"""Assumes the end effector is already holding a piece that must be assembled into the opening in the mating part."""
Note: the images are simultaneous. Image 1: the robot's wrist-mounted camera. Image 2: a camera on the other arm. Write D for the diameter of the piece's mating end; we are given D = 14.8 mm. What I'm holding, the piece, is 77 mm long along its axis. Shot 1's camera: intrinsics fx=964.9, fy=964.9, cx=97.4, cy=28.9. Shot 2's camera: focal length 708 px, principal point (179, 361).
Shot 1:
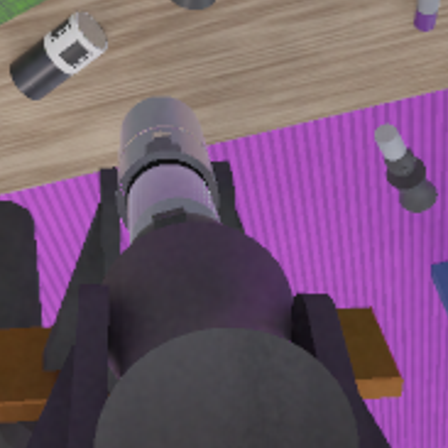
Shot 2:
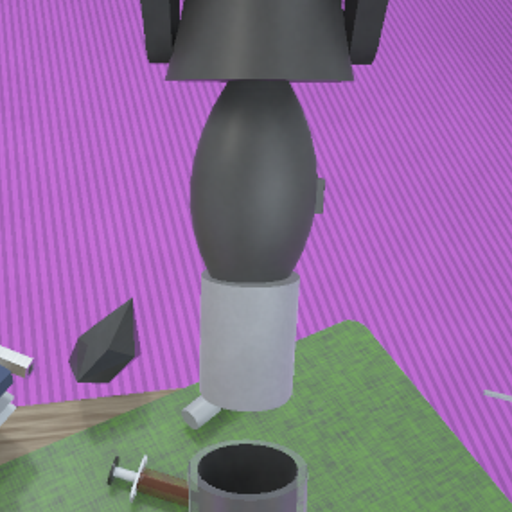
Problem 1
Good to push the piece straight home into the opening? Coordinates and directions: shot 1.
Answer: Not yet. Swing the piece's rear end 2° left, pivoting on its tip. Shift the piece 3.1 mm to the far side. Then slide it straight in.
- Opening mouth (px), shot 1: (167, 200)
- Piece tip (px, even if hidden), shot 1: (168, 204)
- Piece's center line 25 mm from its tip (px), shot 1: (180, 256)
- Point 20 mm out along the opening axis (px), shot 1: (171, 238)
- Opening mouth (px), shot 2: (247, 467)
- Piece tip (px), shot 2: (245, 393)
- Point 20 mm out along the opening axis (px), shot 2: (247, 351)
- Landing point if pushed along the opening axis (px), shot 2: (244, 457)
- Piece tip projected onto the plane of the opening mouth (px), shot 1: (166, 183)
